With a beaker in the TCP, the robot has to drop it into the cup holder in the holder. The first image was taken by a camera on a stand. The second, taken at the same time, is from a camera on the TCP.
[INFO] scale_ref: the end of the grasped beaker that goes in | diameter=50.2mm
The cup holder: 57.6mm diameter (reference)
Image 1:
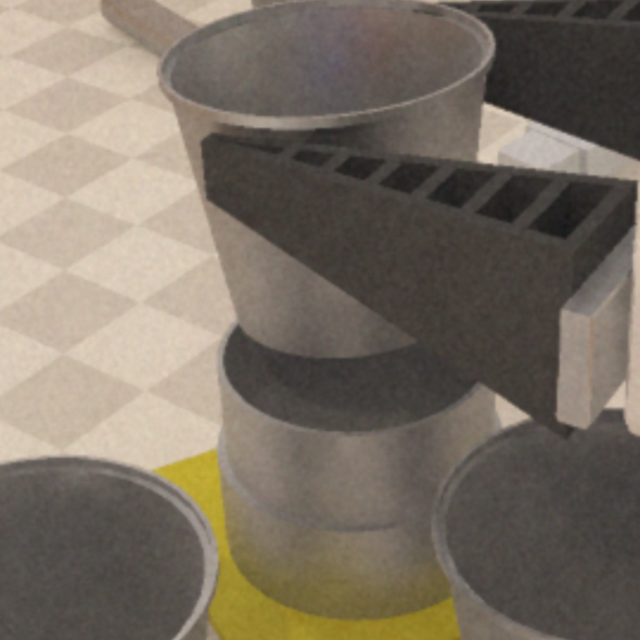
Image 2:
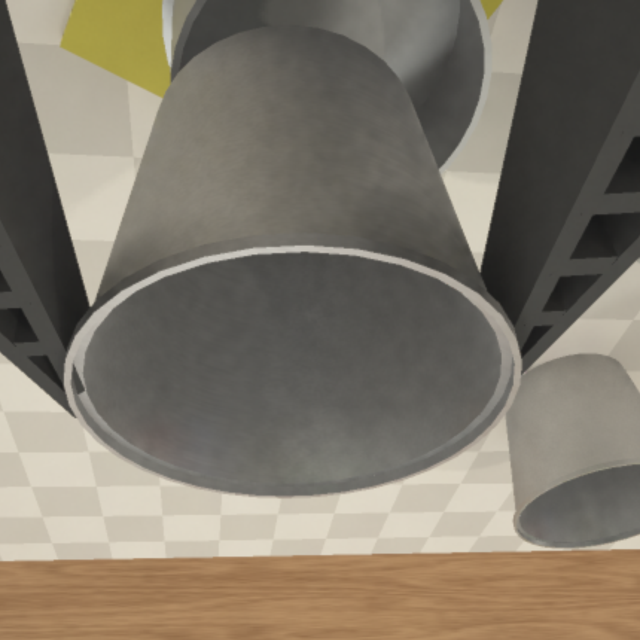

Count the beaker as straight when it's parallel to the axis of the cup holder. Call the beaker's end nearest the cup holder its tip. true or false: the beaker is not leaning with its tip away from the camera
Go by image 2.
true

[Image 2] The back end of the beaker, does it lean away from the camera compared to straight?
Yes

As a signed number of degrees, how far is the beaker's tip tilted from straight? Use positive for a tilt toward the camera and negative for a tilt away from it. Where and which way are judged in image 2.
+4°

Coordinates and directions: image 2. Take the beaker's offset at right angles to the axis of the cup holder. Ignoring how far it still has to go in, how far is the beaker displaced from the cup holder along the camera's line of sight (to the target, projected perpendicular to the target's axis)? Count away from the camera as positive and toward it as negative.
+5.5 mm

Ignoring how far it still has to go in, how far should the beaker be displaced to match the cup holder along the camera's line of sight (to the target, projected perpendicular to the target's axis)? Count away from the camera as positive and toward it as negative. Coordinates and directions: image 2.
-5.5 mm

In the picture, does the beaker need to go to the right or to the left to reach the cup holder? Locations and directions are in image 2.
It needs to go to the right.

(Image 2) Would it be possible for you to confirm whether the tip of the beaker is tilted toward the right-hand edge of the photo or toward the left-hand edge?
It is tilted toward the right-hand edge.

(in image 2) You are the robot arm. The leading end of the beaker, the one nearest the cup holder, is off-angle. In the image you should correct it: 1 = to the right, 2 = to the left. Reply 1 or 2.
2
